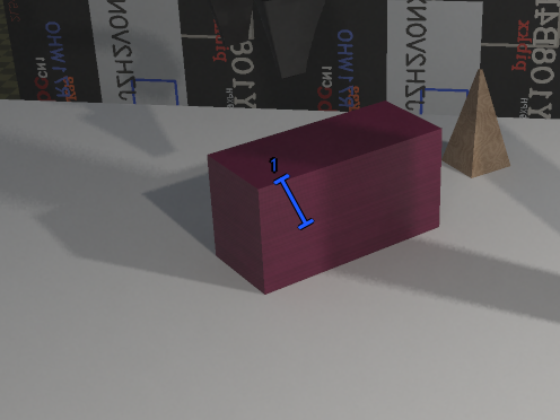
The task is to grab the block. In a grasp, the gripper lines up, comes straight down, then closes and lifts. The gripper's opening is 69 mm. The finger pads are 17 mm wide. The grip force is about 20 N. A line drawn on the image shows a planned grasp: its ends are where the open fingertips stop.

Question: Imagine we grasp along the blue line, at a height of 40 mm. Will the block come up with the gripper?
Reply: No
